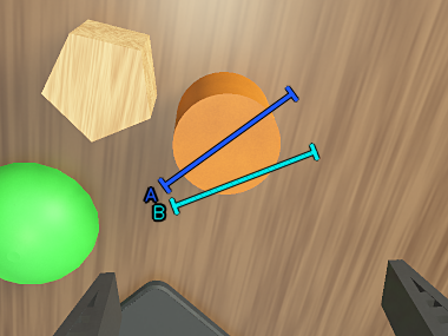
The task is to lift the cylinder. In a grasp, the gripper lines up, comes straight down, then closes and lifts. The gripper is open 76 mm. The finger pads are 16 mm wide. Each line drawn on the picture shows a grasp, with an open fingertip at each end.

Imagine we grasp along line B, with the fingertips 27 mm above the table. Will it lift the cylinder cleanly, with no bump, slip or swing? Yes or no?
No
